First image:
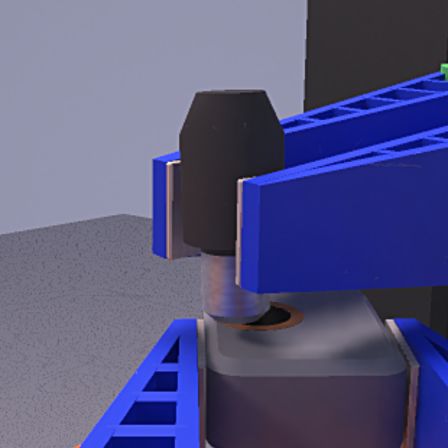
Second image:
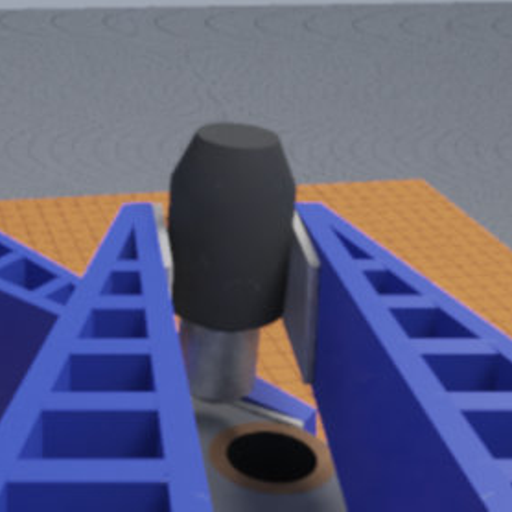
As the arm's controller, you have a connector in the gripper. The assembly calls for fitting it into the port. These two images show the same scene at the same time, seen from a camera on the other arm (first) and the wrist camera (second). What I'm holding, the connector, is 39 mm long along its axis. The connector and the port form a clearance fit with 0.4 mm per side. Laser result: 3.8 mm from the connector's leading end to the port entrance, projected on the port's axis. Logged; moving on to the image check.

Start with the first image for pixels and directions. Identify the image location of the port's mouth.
(257, 315)
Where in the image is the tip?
(236, 317)
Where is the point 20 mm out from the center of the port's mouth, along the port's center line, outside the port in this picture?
(259, 211)
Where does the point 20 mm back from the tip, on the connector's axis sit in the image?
(233, 204)
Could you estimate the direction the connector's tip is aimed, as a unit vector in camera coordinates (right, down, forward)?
[0.03, 0.98, 0.19]
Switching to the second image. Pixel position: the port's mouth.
(271, 456)
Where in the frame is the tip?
(213, 389)
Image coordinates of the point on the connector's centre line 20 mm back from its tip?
(225, 262)
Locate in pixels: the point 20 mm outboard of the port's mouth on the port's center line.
(278, 324)
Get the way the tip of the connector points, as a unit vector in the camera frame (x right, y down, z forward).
[-0.06, 0.97, 0.23]
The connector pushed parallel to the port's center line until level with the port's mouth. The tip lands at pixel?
(212, 412)
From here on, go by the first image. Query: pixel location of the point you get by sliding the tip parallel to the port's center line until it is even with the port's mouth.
(236, 337)
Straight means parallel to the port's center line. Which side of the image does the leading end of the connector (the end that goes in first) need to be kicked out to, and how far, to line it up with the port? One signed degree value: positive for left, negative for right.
2°
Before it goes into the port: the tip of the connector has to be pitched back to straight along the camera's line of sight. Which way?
Away from the lens
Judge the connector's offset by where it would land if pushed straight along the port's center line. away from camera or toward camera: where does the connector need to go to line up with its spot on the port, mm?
away from camera, 12.5 mm
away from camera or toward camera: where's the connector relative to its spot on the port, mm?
toward camera, 12.5 mm
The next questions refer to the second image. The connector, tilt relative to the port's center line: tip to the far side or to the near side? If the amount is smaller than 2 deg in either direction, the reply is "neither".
neither
